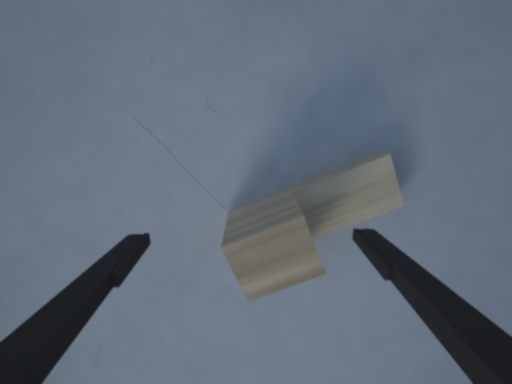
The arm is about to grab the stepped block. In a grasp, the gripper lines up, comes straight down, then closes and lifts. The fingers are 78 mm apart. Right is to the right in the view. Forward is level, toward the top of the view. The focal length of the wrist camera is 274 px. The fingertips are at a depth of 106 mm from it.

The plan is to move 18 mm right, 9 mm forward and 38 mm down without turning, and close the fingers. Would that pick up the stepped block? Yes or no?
No

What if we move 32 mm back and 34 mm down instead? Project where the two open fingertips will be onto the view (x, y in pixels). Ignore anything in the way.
(178, 264) and (323, 260)

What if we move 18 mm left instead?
(101, 238) and (304, 234)

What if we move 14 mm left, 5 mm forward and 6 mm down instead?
(119, 220) and (314, 216)

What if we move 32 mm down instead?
(172, 208) and (329, 205)

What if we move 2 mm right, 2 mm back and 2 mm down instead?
(157, 240) and (354, 236)

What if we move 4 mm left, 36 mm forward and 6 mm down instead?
(133, 142) and (344, 138)

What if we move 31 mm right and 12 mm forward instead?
(229, 207) and (436, 203)

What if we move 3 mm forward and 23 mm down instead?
(167, 209) and (335, 206)
